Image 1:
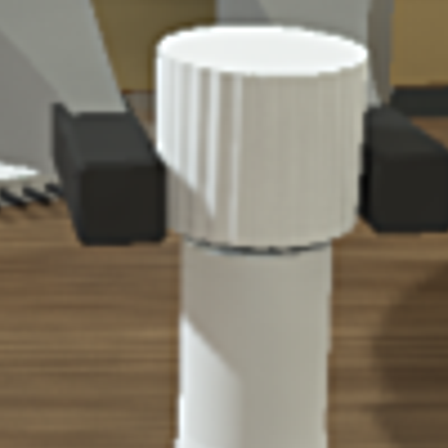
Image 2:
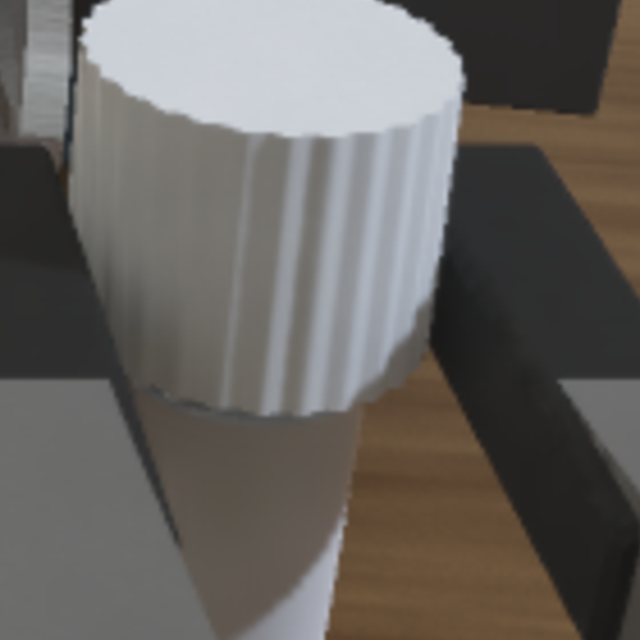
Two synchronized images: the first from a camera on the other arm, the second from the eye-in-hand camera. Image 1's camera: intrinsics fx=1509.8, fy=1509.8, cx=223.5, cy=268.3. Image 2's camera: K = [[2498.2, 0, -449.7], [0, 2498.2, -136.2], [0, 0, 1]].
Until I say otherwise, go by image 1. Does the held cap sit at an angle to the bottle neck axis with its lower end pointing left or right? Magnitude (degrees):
1 deg left
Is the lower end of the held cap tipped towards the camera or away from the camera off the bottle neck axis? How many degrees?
3 deg away
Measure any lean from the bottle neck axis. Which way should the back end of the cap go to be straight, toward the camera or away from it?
Away from the camera, by 3°.
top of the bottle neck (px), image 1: [256, 233]
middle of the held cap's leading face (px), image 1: [255, 213]
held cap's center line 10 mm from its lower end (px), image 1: [260, 109]
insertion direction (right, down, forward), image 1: [-0.01, 0.95, 0.31]
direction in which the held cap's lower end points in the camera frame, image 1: [-0.04, 0.93, 0.36]
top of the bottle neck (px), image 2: [233, 339]
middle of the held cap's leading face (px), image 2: [240, 313]
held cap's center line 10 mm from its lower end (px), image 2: [258, 147]
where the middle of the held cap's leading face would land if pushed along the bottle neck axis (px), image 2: [236, 342]
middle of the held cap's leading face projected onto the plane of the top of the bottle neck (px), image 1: [255, 232]
